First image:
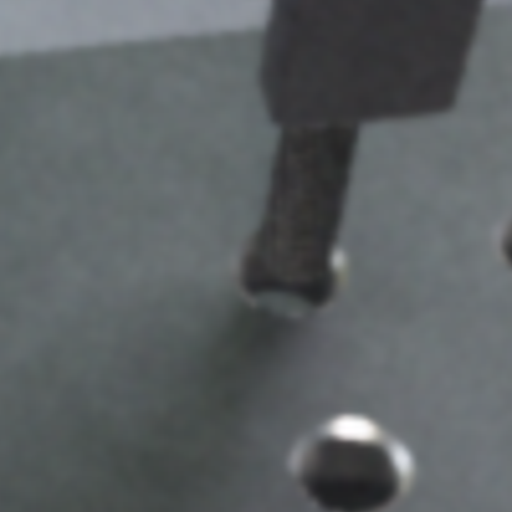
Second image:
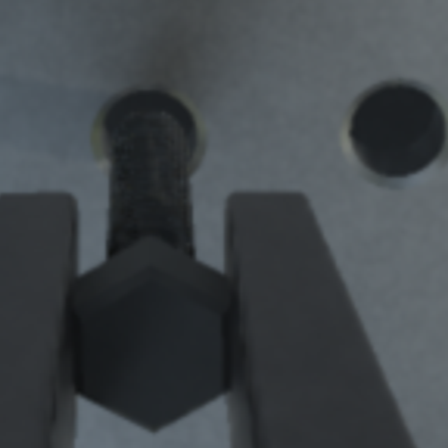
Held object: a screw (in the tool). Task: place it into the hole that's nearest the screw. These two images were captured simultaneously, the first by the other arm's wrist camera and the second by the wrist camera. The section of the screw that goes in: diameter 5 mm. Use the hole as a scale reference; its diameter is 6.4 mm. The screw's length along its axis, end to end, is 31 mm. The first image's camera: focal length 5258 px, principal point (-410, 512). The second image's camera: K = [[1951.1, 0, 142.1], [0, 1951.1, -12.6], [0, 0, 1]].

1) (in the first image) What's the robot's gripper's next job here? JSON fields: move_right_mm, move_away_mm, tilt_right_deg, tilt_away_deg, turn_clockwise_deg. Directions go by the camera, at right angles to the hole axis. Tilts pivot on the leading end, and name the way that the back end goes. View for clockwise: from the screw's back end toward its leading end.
{"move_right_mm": -0.2, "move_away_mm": -0.1, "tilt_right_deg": 0, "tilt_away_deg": 0, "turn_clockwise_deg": 0}
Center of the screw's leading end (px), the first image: (295, 254)
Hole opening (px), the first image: (289, 270)
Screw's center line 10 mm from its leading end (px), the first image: (315, 151)
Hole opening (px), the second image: (148, 139)
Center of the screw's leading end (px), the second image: (149, 144)
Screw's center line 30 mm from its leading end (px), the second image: (152, 342)
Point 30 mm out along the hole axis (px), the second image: (150, 332)
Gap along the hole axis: 1.6 mm
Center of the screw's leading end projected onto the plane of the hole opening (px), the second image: (149, 136)
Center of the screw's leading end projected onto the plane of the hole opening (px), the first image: (291, 270)
